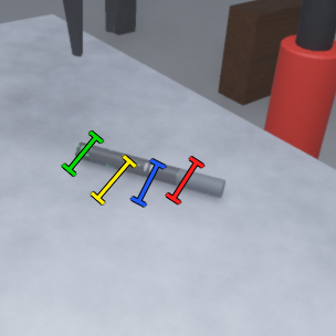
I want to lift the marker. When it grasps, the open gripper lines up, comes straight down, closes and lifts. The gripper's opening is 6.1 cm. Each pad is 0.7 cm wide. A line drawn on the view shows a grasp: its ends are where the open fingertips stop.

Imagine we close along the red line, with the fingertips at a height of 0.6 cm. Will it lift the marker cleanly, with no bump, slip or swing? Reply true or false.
true
